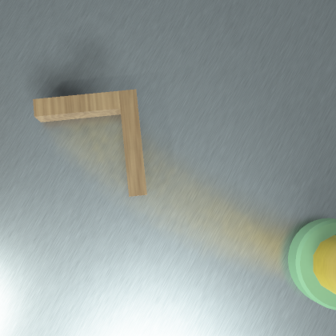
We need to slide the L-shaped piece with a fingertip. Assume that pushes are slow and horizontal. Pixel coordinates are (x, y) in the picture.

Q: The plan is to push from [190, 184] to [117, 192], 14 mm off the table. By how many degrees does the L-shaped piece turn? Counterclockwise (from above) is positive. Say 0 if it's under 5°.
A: -25
